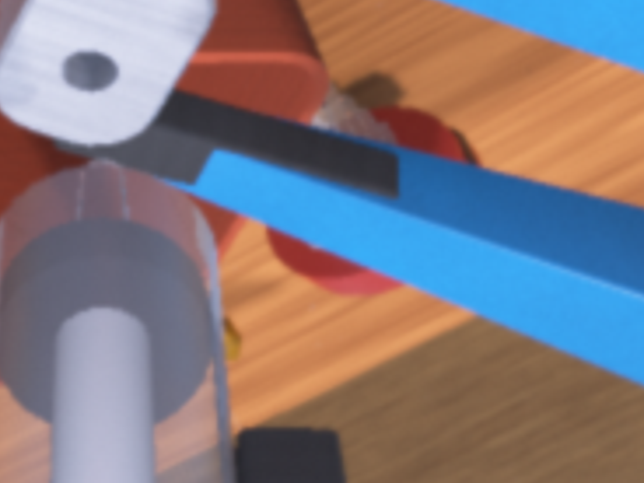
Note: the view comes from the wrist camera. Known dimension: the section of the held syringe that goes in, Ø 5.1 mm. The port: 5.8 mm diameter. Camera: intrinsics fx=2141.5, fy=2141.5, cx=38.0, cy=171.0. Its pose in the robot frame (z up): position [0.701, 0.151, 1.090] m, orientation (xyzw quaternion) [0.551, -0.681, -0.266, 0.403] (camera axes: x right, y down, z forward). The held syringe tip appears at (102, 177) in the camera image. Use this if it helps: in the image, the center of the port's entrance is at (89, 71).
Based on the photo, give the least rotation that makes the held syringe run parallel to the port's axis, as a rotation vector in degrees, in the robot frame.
[-4, -16, 6]

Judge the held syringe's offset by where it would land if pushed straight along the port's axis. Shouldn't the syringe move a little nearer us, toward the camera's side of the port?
Yes

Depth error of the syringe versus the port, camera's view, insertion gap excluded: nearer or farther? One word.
farther

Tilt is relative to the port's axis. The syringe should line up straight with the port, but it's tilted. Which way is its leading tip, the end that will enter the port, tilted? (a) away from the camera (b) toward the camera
a

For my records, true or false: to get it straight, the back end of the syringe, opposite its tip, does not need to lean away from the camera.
False

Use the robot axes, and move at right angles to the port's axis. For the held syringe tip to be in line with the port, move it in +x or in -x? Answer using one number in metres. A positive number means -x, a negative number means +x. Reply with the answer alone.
-0.001

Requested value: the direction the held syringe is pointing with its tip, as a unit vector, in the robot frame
[-0.46, -0.22, -0.86]

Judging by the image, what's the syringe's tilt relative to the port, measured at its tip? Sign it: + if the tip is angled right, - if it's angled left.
-2°

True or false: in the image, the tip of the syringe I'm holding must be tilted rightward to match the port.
True

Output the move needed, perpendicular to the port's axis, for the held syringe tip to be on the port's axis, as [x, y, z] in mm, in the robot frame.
[1.2, 1.7, -0.8]
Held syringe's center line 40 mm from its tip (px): (102, 434)
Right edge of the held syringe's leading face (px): (123, 179)
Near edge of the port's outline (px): (91, 50)
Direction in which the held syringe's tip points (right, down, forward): [0.02, -0.50, 0.87]
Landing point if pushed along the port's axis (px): (109, 80)
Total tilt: 18°
